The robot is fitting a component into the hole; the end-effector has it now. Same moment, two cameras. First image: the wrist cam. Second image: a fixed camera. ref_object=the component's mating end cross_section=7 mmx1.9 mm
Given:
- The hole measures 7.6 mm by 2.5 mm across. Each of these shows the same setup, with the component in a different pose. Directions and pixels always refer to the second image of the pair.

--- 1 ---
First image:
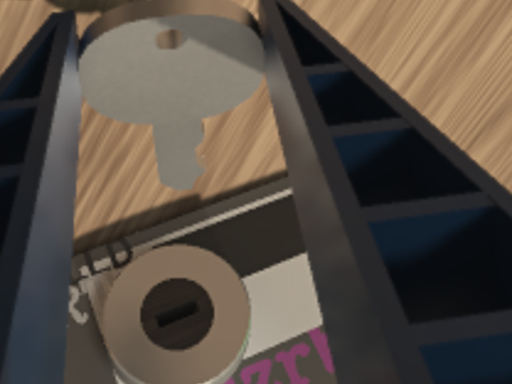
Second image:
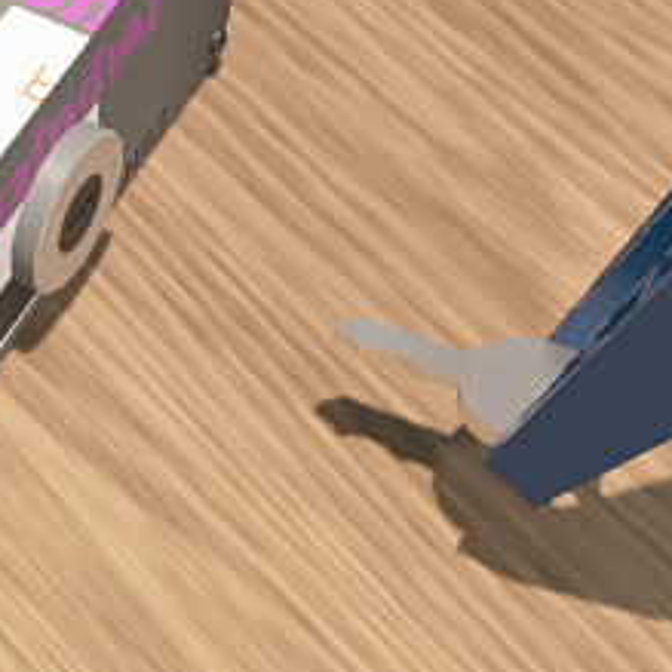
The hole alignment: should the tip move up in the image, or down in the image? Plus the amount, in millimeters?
0.0 mm
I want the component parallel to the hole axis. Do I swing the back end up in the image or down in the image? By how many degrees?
down, 5 degrees
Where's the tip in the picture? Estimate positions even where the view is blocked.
(335, 328)
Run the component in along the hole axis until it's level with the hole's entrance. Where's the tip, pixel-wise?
(80, 213)
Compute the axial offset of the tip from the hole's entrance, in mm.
41.9 mm

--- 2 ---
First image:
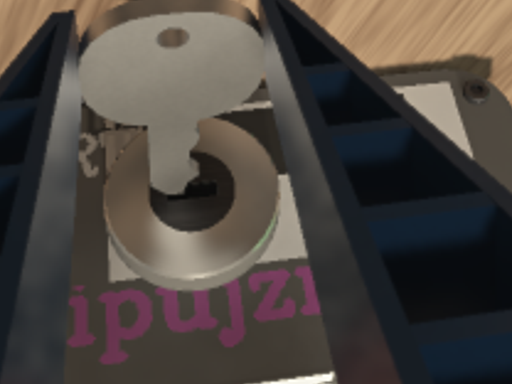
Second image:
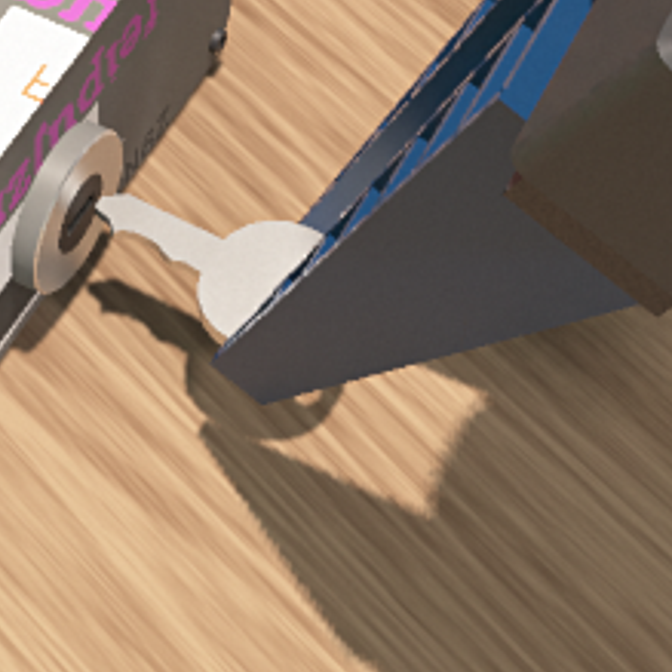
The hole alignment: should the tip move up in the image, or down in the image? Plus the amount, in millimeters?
down, 2.2 mm
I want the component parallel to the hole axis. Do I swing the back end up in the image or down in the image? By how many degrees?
up, 2 degrees
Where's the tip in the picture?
(98, 205)
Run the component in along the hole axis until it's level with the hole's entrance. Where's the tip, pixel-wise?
(89, 201)
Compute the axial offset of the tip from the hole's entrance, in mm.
1.6 mm

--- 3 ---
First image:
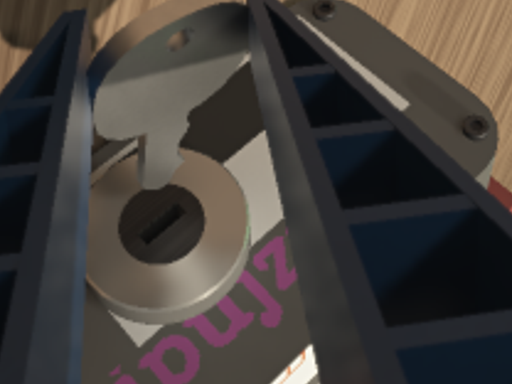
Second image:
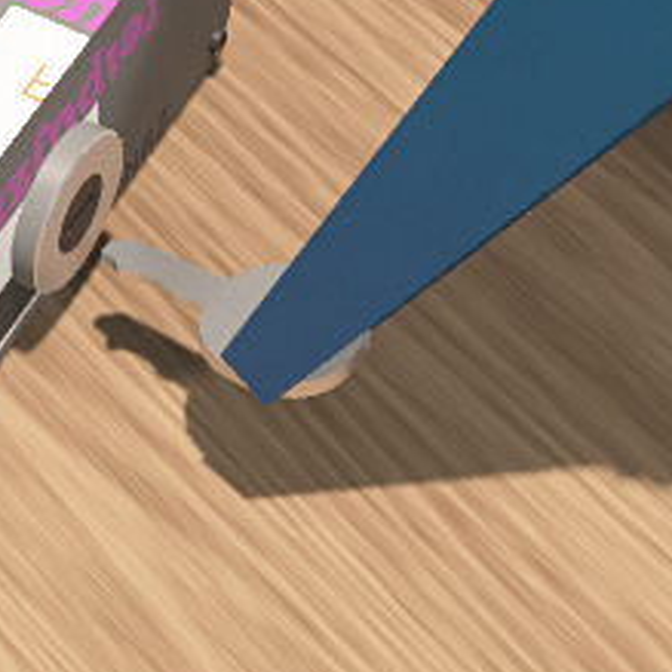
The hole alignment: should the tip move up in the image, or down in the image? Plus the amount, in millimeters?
up, 3.5 mm
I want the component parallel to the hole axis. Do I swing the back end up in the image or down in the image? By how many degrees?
down, 1 degree
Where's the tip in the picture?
(105, 251)
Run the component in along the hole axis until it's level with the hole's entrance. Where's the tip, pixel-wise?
(72, 236)
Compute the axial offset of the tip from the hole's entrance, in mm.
5.6 mm

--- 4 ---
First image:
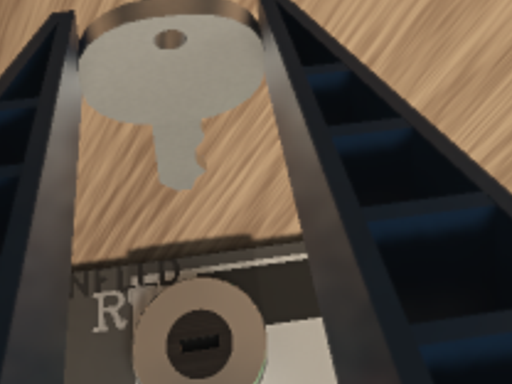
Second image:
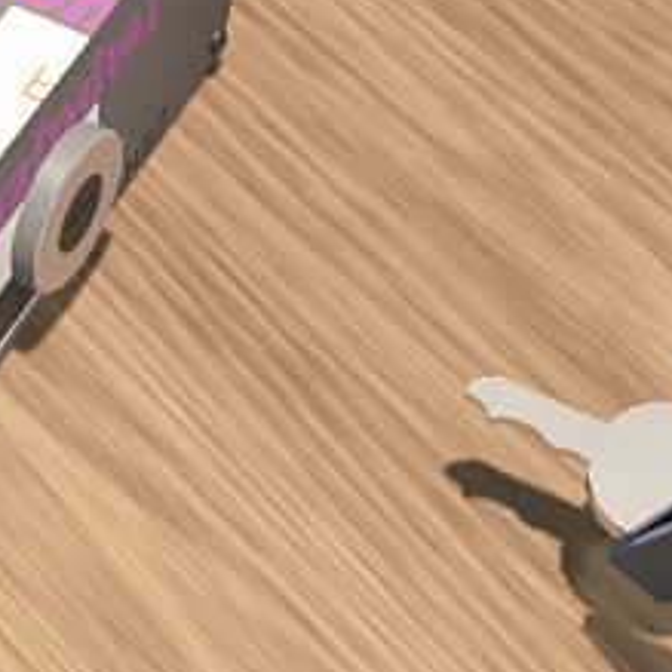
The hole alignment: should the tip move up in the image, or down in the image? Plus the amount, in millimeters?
0.0 mm
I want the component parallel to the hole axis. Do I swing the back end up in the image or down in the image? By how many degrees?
0 degrees
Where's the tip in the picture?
(468, 388)
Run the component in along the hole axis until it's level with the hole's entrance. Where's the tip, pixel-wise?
(80, 213)
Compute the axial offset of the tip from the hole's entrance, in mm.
62.8 mm

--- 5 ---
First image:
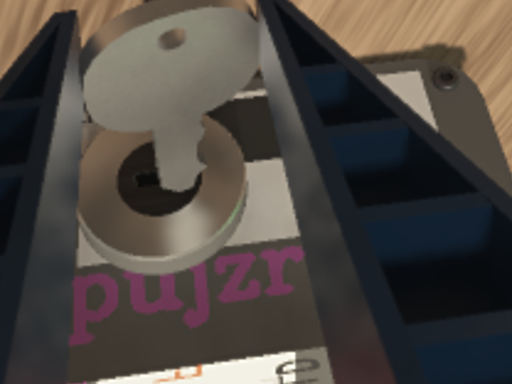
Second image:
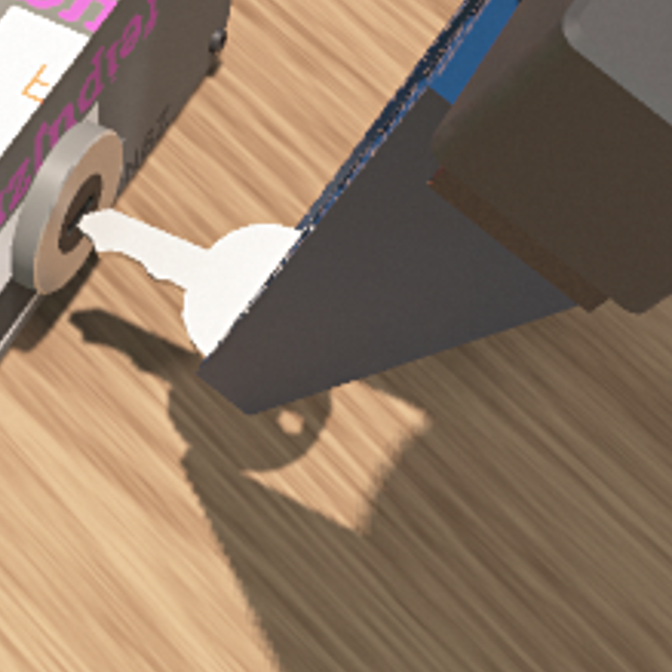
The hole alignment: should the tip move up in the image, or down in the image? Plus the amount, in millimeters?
up, 1.3 mm
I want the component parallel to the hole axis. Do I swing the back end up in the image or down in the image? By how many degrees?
down, 1 degree
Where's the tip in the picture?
(82, 223)
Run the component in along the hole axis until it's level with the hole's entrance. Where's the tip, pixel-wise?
(68, 217)
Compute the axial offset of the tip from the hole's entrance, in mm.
2.4 mm

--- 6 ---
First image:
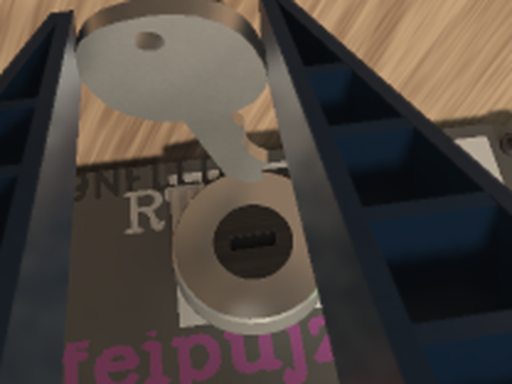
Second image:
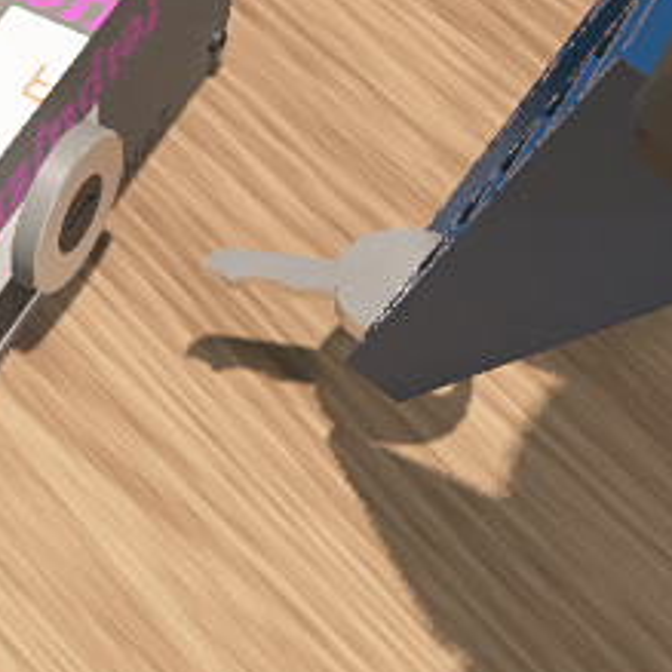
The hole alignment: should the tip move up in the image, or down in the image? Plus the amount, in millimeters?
down, 0.4 mm
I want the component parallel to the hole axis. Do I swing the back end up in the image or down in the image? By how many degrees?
down, 17 degrees
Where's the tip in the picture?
(202, 265)
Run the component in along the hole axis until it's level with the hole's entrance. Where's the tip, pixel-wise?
(79, 210)
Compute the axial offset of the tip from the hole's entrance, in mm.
20.6 mm
